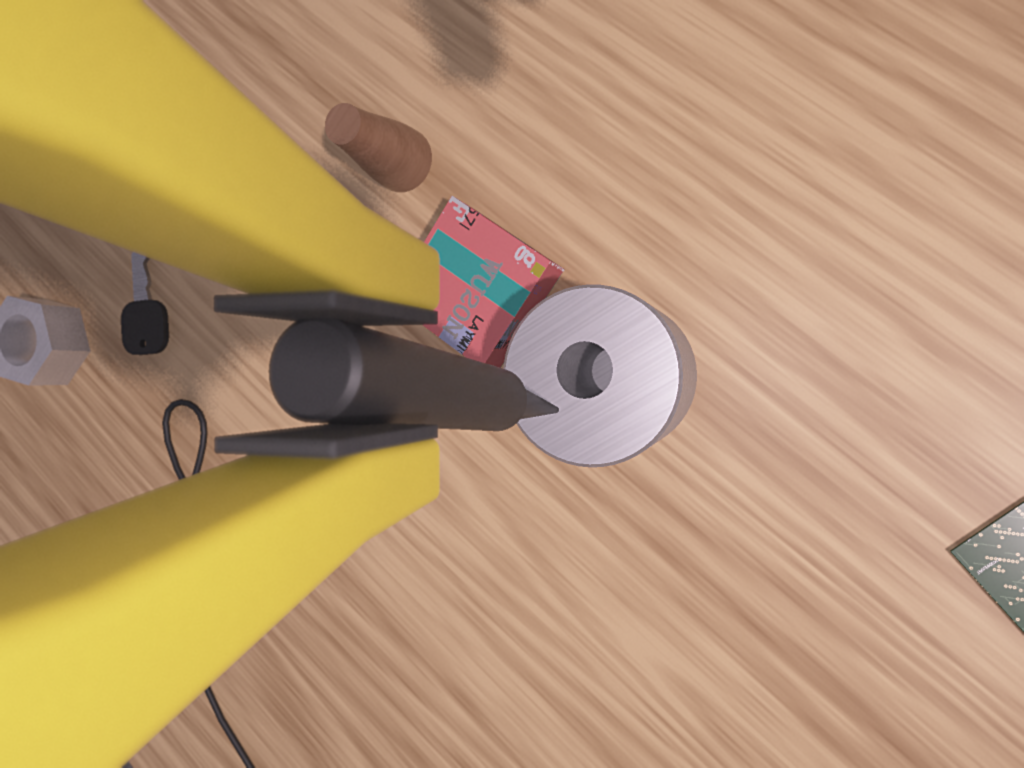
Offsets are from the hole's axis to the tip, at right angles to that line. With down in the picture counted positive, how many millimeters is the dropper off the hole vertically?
11.6 mm
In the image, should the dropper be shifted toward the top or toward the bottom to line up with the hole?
Toward the top
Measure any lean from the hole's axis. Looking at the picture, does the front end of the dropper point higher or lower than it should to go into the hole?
lower
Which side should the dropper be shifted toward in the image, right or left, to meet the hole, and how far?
Right, 6.7 mm
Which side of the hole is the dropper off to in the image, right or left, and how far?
Left, 6.7 mm
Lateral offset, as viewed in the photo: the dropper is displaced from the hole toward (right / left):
Left
